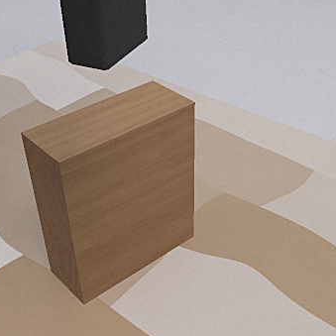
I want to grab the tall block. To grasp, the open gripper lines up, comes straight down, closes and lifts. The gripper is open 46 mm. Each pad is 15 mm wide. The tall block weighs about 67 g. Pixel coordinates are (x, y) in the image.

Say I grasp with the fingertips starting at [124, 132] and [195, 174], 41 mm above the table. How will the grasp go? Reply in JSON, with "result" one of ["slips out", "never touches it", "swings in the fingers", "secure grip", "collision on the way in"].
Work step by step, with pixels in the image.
Way in: clear.
The fingers overlap it by 29 mm from their tips.
Width at the pads: 26 mm
Once gripped, the pads press on it head-on.
Weight: about 67 g
Center of mass: [118, 191], 27 mm horizontally from the middle of where it's gripped
The pads can hold that.
Answer: {"result": "secure grip"}
